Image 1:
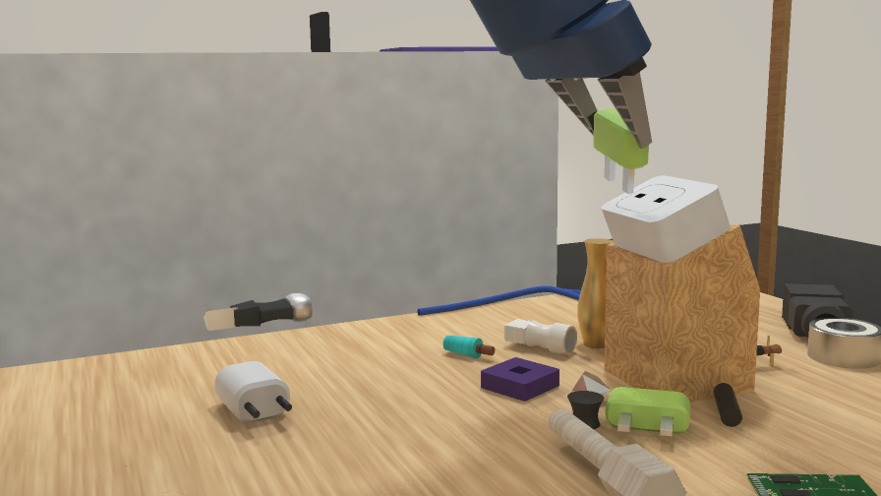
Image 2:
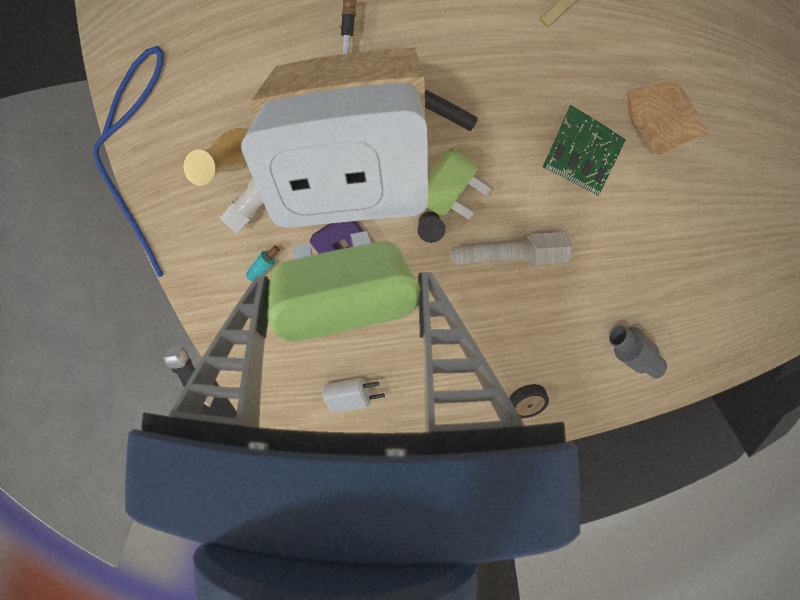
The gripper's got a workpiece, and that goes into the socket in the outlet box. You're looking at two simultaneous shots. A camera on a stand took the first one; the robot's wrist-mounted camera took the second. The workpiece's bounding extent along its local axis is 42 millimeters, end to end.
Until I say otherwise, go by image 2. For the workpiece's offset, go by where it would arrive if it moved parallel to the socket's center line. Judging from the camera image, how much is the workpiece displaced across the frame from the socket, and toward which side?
4.7 mm toward the right
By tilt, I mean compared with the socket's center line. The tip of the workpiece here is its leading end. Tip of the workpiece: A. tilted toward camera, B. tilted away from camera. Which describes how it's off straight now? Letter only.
B
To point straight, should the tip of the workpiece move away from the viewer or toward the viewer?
toward
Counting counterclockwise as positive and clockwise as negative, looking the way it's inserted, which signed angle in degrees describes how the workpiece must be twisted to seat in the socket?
2.9°
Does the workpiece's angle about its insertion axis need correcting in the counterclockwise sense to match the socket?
Yes.
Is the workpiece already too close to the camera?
No
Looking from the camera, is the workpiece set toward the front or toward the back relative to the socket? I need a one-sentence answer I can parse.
It is set toward the back.
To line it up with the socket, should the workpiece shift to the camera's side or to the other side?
the camera's side
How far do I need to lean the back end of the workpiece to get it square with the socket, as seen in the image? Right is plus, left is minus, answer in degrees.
-8.5°
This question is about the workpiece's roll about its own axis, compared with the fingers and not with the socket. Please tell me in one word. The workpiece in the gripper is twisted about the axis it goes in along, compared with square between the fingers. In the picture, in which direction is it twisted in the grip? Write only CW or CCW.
CCW
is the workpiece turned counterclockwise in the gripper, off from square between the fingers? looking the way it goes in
yes
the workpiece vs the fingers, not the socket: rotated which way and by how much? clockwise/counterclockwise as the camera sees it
counterclockwise, 2.4°
